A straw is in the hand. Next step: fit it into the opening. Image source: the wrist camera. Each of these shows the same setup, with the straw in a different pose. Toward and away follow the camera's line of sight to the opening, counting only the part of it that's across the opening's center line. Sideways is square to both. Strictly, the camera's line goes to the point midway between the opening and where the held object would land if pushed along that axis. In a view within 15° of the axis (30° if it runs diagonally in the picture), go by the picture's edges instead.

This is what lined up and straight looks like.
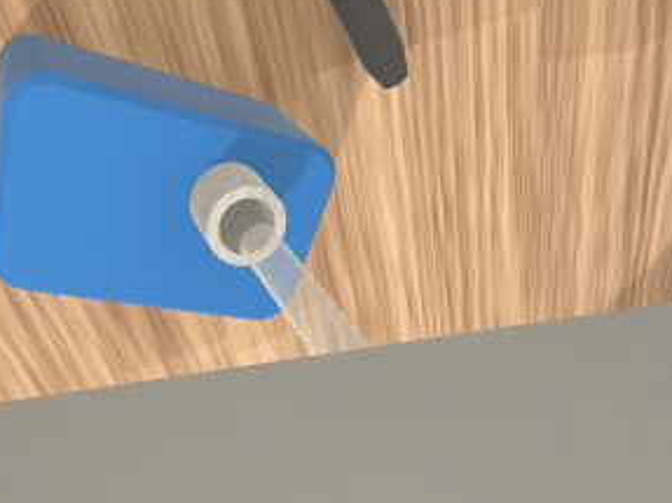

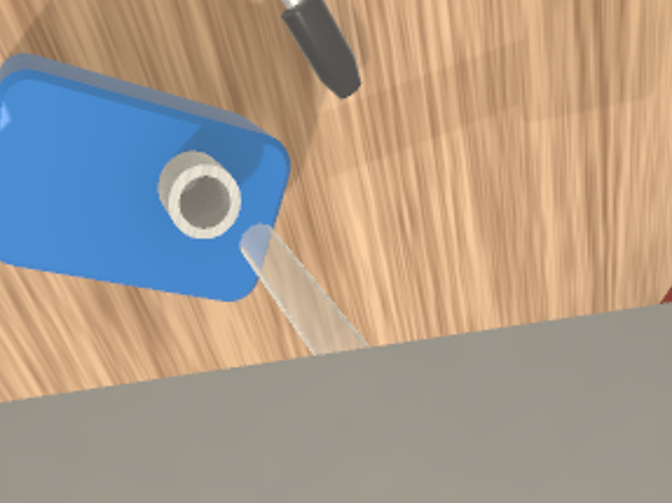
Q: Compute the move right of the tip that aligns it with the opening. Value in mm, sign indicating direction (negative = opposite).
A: -3.4
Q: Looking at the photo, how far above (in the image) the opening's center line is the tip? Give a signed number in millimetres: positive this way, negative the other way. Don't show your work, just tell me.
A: 0.6
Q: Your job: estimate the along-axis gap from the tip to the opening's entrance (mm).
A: 29.4

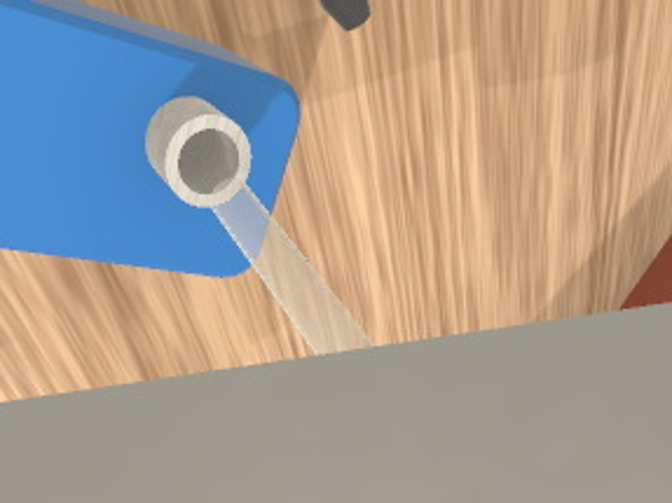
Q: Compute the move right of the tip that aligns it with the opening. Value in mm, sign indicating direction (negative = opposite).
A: -0.8
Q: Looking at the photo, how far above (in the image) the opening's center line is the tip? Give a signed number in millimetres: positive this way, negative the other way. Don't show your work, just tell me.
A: -3.7
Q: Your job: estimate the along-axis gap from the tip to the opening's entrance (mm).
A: 7.8

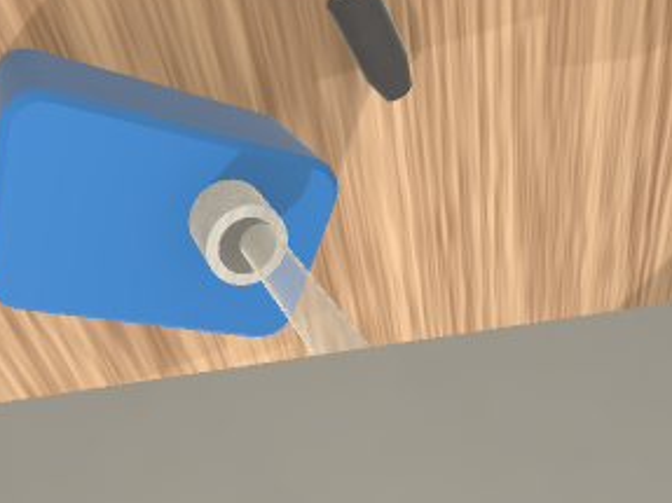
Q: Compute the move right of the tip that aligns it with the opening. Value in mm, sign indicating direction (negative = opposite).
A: -2.1
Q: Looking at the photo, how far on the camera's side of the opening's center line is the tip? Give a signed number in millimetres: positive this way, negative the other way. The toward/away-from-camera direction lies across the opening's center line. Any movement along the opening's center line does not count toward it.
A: 0.4
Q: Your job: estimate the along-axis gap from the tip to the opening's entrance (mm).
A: 1.9

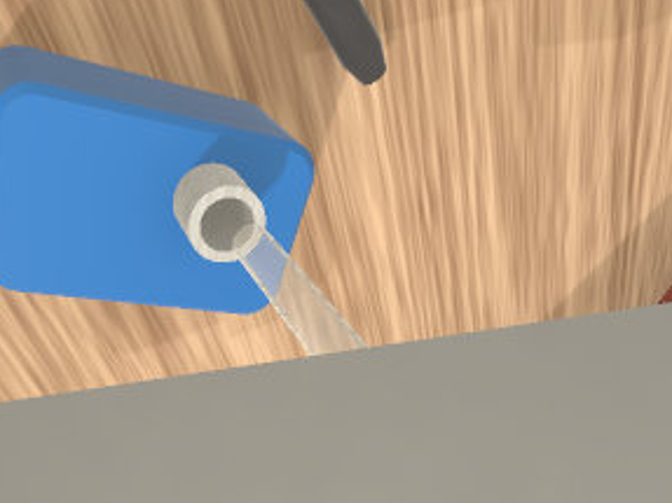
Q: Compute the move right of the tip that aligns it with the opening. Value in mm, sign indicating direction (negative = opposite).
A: -0.7
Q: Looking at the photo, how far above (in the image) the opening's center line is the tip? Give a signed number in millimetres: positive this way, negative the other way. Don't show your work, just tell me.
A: 2.2
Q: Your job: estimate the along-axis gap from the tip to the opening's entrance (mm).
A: 13.2

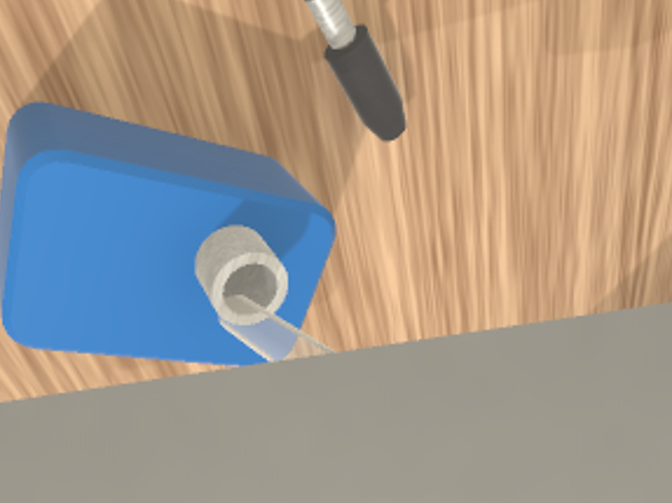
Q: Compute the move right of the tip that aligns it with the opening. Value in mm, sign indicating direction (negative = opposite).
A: 4.8
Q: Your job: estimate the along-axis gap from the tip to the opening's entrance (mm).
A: 5.3

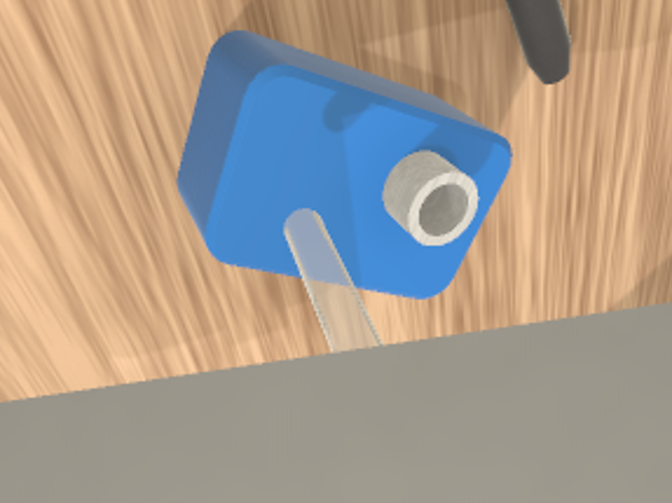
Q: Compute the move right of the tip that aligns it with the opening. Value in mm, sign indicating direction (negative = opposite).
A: 20.9
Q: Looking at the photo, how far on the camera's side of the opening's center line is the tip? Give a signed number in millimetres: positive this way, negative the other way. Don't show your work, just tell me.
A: 27.3
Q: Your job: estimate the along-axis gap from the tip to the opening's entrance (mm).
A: 8.0

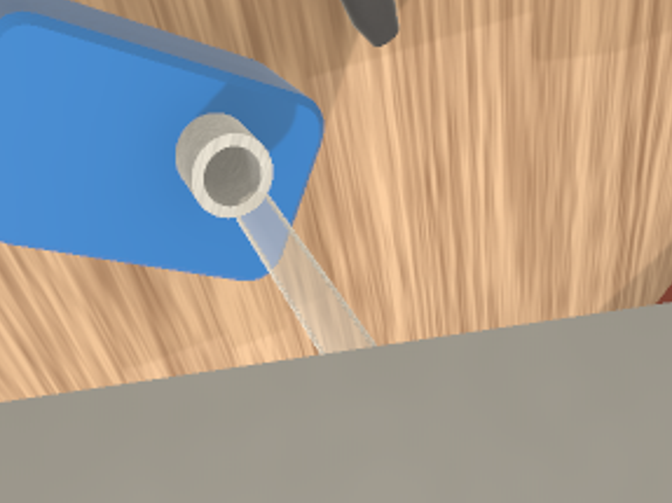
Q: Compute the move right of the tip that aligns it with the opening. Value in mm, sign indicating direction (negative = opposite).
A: -0.4
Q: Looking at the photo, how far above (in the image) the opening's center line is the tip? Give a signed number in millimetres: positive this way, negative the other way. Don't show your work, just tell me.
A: -1.9
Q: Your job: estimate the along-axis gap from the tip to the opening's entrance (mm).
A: 11.8
